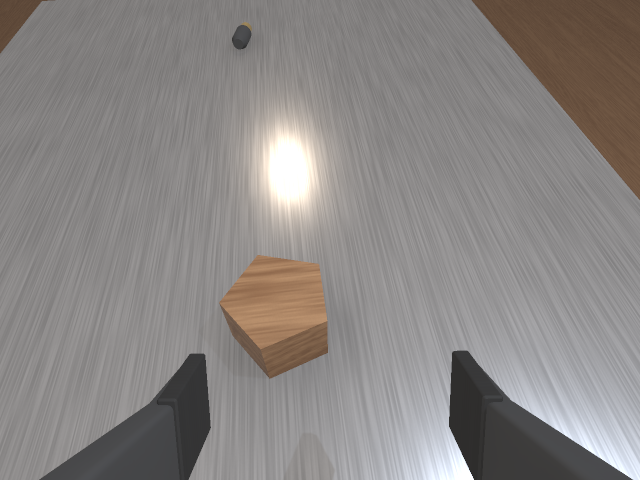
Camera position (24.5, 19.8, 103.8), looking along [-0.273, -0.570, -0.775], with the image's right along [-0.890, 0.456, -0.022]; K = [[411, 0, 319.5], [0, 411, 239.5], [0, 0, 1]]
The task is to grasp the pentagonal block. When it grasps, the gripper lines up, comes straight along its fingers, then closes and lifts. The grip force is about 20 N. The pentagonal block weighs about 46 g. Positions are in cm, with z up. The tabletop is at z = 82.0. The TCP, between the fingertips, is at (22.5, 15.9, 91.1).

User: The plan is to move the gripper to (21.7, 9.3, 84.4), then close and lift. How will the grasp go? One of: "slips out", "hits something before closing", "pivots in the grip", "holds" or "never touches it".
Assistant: holds

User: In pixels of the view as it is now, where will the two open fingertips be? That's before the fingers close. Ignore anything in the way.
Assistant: (214, 318) and (354, 316)

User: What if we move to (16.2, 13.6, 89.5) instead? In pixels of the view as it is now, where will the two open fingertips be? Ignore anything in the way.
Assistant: (347, 285) and (528, 283)

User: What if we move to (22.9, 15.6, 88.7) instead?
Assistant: (211, 414) and (421, 412)

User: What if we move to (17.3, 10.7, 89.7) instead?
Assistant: (293, 242) and (461, 240)

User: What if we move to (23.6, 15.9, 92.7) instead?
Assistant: (155, 391) and (428, 389)
